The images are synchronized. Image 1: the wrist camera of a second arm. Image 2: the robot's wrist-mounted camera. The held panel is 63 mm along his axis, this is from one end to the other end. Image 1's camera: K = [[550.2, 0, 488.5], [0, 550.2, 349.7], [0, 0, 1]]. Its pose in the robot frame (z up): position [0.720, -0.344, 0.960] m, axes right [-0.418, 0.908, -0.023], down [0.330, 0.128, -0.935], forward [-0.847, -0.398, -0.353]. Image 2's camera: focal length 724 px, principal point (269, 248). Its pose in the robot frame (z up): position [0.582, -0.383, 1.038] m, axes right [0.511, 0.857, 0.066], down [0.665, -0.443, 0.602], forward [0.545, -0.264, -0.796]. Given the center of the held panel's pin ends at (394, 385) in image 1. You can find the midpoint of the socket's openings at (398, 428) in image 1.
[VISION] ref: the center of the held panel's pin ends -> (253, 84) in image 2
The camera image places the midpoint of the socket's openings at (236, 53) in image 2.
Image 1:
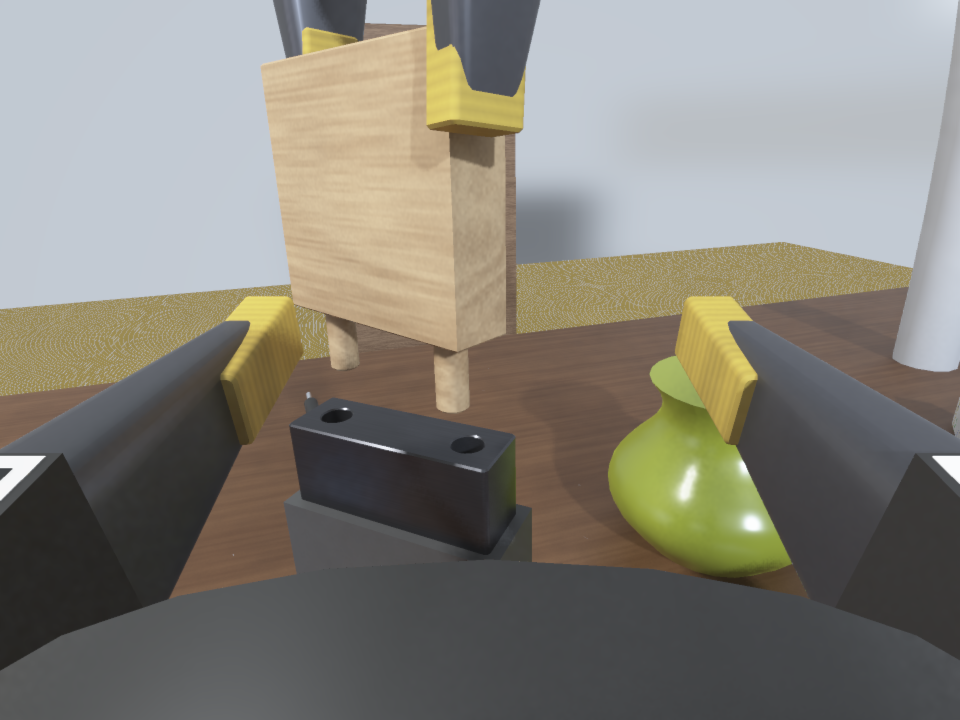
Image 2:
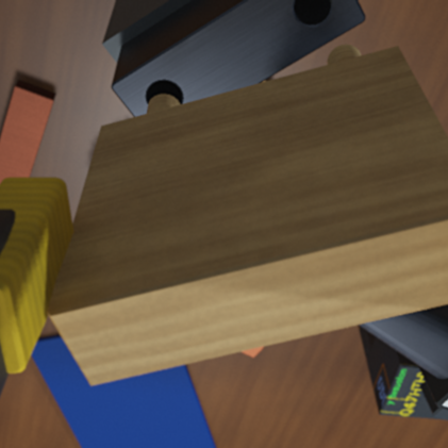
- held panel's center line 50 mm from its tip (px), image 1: (374, 129)
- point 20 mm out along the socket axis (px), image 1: (390, 344)
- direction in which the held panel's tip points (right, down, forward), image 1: [0.02, 0.94, 0.34]
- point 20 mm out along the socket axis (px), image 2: (239, 98)
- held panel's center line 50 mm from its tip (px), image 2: (267, 241)
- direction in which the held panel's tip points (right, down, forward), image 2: [-0.05, -0.59, 0.81]
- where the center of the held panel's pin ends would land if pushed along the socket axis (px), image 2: (250, 59)
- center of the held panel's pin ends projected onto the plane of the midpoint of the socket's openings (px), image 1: (399, 435)
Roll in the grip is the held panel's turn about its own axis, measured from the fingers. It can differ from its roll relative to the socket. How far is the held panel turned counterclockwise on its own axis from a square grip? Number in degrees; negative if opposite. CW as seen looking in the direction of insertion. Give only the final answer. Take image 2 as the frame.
+15
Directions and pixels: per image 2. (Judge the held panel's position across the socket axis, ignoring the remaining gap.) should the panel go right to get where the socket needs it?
no
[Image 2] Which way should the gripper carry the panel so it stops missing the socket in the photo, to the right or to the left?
It should carry it to the left.
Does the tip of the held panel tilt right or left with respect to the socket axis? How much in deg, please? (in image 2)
right, 1°
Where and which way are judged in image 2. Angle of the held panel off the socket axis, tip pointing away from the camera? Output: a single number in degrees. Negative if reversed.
+1
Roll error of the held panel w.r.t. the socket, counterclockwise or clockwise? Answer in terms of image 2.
clockwise
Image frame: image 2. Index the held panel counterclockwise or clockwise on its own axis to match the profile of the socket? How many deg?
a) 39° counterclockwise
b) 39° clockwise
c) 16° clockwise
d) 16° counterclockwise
d
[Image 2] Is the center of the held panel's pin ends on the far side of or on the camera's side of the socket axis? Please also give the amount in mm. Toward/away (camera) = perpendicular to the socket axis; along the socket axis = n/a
far side, 1.4 mm
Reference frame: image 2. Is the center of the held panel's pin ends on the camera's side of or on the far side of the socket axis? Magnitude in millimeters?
far side, 1.4 mm
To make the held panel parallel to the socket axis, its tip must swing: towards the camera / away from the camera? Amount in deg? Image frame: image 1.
away, 1°
